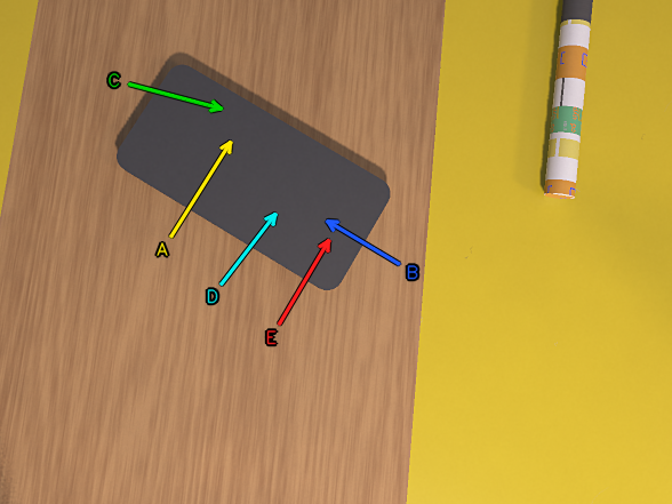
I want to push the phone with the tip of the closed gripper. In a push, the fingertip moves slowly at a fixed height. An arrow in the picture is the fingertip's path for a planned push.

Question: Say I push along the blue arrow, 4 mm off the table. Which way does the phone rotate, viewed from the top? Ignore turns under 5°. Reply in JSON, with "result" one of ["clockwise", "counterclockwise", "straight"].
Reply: {"result": "straight"}
